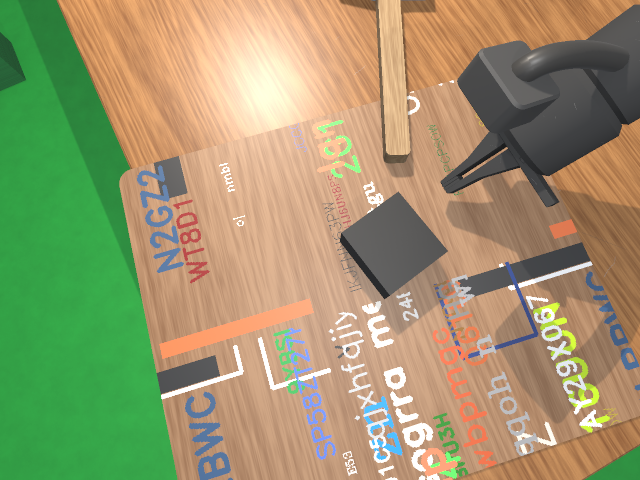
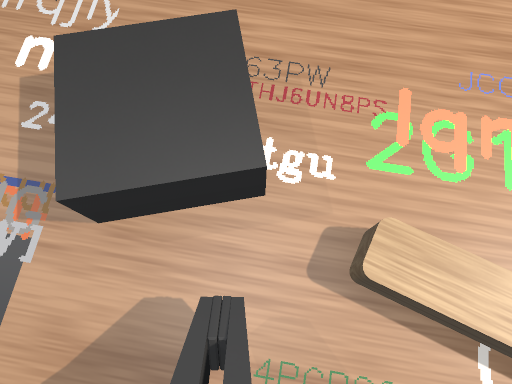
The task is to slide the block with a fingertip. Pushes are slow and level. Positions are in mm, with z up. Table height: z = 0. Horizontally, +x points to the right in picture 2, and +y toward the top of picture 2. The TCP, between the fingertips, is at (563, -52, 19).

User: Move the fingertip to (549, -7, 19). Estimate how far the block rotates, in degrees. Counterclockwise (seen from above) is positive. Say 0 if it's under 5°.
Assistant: 0

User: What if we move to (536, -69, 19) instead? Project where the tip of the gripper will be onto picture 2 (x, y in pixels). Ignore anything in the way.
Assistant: (121, 376)
